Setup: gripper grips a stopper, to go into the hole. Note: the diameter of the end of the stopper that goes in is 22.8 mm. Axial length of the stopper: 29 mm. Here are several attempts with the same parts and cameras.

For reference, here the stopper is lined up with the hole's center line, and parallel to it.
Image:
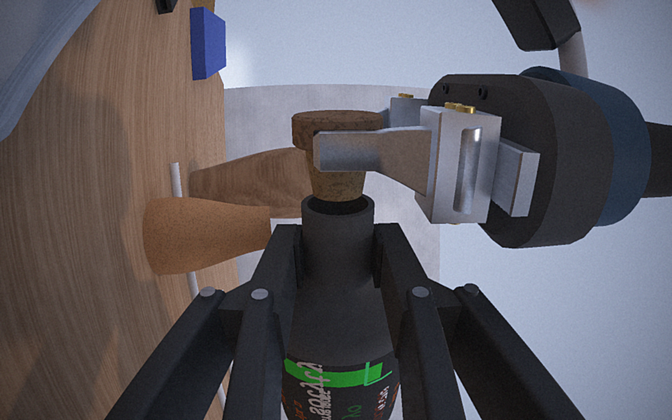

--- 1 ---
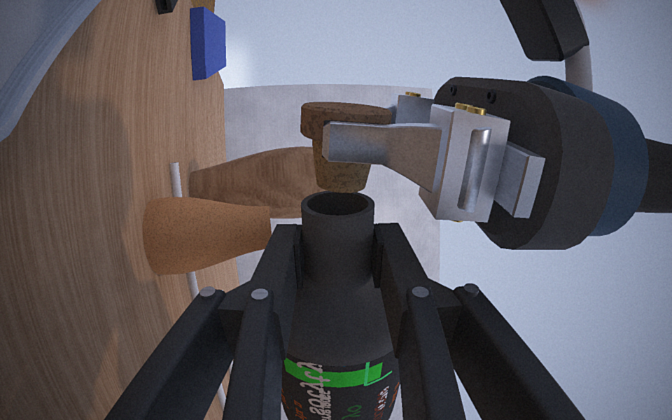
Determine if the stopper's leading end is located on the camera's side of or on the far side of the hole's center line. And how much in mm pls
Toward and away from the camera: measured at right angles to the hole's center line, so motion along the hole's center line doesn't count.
1.8 mm to the far side

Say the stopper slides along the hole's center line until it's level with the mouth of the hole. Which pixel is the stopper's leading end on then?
(341, 200)

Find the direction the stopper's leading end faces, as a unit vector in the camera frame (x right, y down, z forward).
[-0.06, 0.91, 0.41]
